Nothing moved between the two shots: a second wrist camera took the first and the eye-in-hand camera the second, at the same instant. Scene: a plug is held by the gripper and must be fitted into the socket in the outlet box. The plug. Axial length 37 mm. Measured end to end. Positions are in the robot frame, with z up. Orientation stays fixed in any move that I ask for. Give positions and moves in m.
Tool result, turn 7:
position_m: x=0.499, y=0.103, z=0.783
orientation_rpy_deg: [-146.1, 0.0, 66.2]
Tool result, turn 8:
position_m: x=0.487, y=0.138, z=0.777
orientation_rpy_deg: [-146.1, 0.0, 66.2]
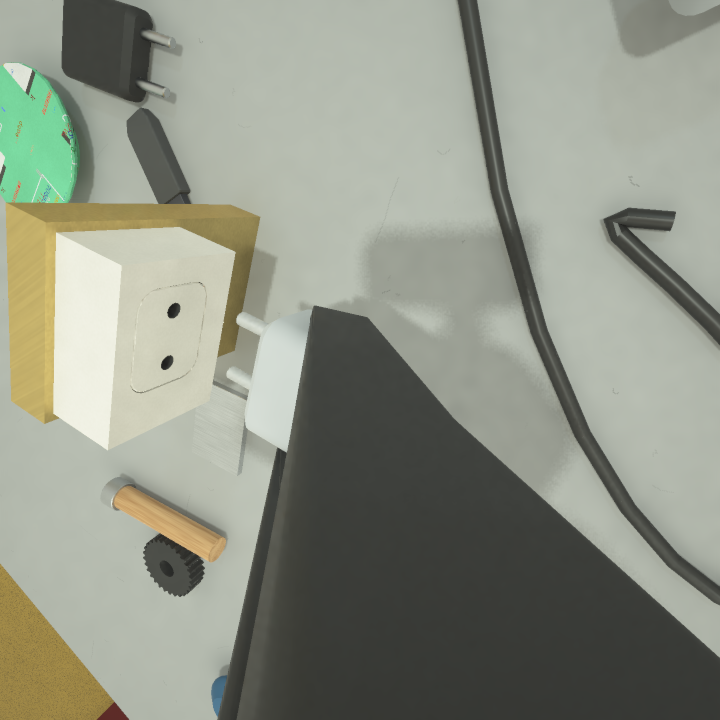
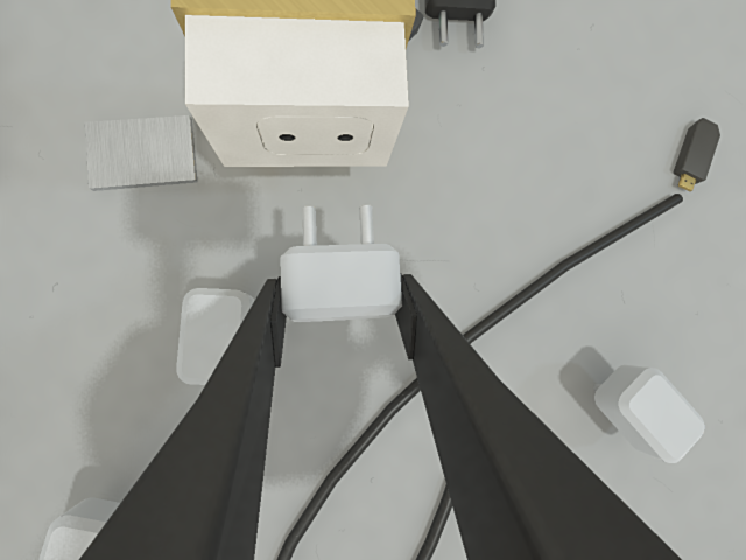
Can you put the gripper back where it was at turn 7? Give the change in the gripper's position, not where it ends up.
x=0.012, y=-0.035, z=0.006
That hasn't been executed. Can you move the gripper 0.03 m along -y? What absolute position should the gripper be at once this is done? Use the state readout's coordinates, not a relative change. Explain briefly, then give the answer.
Now at x=0.487, y=0.138, z=0.777
Move by x=0.000, y=-0.030, z=0.000
x: 0.487 + 0.000 = 0.487
y: 0.138 - 0.030 = 0.108
z: 0.777 + 0.000 = 0.777
So: x=0.487, y=0.108, z=0.777
